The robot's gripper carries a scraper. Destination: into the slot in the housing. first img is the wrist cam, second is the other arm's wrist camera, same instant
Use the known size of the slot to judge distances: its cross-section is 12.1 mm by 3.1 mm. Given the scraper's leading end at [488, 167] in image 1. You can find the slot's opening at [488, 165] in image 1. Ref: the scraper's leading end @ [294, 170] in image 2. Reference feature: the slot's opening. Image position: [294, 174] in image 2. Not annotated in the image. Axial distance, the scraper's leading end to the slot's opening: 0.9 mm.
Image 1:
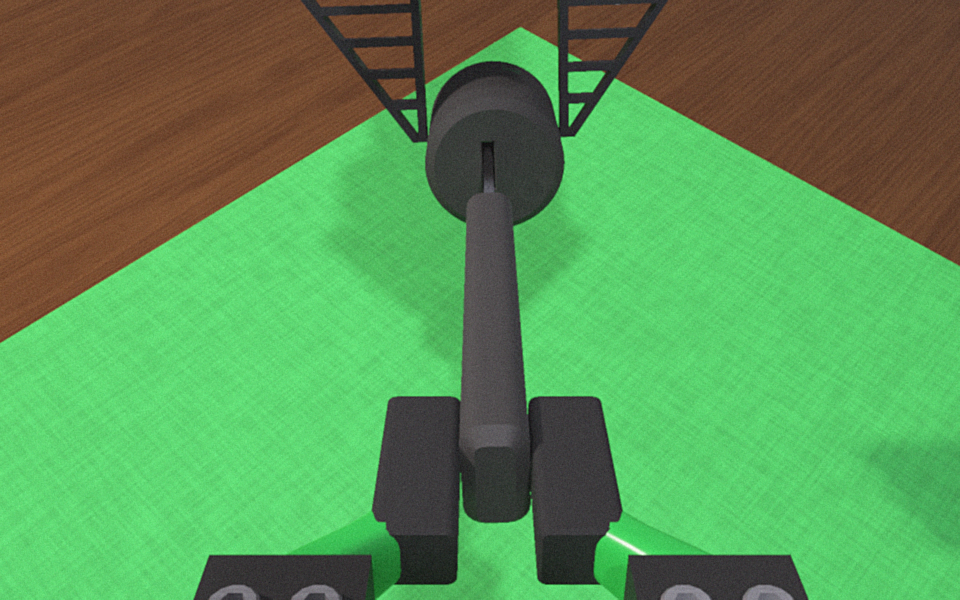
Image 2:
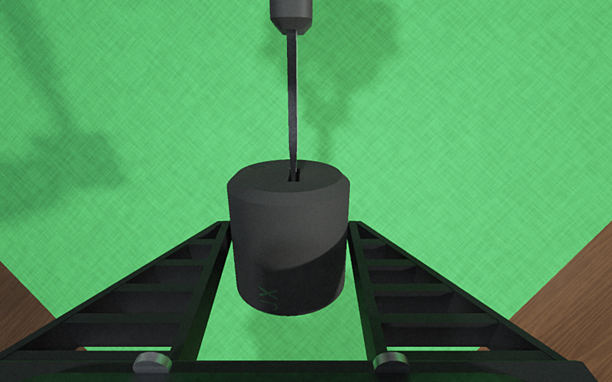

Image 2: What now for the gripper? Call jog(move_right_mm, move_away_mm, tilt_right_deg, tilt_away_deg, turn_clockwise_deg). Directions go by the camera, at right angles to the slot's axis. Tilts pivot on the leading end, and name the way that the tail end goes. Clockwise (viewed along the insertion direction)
jog(0.0, 0.0, 0, 0, 0)
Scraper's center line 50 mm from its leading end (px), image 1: [490, 259]
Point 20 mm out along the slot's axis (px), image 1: [489, 197]
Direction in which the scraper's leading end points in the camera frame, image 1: [0.00, -0.49, 0.87]
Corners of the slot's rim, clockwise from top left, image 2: [289, 167], [300, 167], [299, 181], [287, 181]
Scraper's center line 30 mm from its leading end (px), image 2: [292, 53]
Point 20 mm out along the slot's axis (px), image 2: [293, 100]
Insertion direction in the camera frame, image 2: [0.00, 0.93, 0.36]
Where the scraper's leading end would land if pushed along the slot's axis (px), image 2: [294, 174]
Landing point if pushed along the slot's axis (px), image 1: [488, 166]
